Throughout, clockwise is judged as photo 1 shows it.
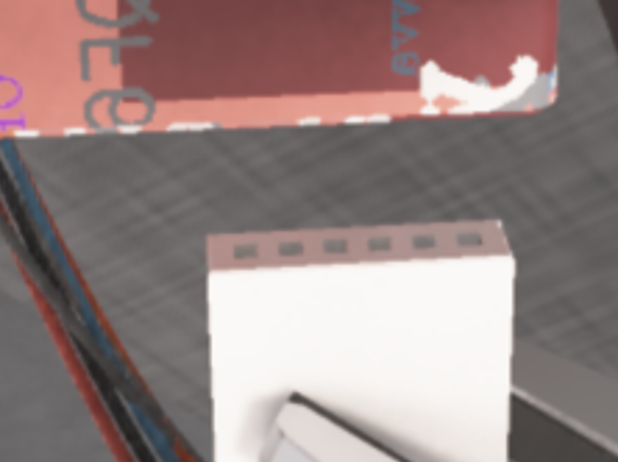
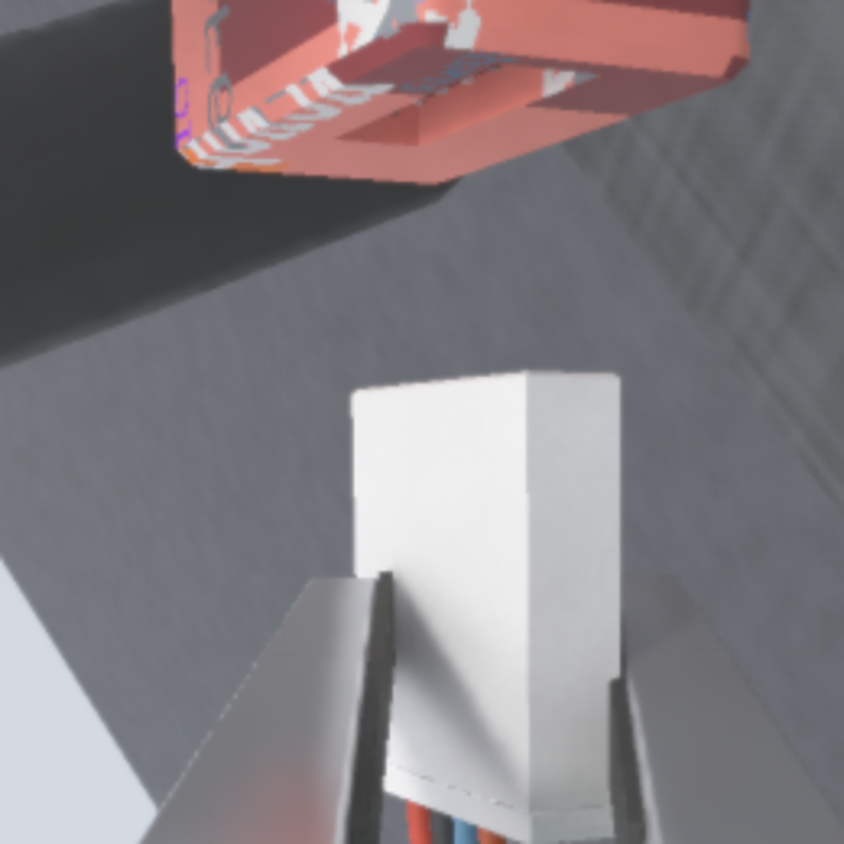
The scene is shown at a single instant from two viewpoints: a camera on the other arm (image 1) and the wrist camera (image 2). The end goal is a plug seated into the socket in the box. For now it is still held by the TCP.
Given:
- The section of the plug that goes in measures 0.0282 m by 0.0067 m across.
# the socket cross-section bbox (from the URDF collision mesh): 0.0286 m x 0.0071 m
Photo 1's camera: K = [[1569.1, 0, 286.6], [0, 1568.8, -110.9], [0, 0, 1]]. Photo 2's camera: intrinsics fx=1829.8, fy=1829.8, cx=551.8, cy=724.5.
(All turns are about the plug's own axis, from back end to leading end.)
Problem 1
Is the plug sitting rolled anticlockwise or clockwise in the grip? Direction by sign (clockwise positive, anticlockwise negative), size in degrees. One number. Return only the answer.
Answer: -26
